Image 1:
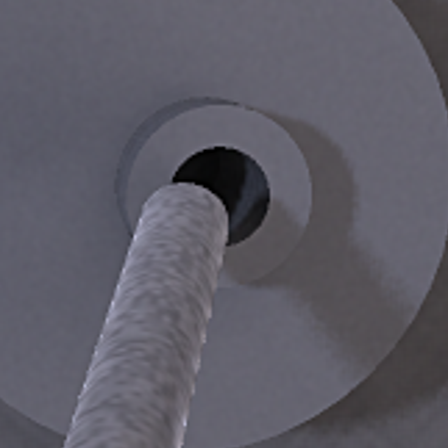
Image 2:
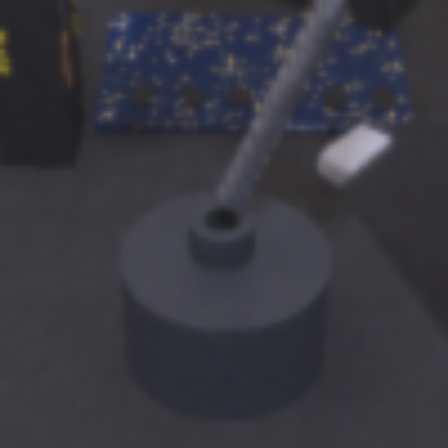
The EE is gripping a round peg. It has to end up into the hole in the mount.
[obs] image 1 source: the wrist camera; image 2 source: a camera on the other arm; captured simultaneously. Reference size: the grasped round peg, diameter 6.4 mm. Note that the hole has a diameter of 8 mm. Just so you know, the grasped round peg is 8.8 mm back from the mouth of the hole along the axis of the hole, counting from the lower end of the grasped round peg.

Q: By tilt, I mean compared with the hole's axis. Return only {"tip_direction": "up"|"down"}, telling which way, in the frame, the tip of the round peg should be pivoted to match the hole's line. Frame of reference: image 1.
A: {"tip_direction": "down"}

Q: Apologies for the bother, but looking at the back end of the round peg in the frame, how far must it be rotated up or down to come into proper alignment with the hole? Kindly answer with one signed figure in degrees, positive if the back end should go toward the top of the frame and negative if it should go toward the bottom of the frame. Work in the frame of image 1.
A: +16°

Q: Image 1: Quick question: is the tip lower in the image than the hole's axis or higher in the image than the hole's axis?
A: lower

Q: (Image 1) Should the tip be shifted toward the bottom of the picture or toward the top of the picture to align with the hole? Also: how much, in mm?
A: 0.6 mm up

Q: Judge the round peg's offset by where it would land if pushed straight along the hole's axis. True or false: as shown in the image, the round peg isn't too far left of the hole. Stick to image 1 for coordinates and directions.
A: False

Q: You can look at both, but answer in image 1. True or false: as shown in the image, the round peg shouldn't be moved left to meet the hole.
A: True
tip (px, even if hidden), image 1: (185, 220)
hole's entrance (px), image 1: (219, 197)
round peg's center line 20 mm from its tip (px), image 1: (150, 347)
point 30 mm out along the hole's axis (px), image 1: (293, 255)
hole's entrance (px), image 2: (222, 219)
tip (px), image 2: (230, 197)
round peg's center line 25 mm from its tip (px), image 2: (274, 116)
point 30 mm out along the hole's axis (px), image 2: (222, 105)
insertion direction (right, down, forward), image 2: [0.02, 0.81, 0.58]
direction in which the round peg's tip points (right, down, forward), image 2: [-0.32, 0.68, 0.66]
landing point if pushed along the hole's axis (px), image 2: (230, 230)
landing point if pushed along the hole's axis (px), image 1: (170, 205)
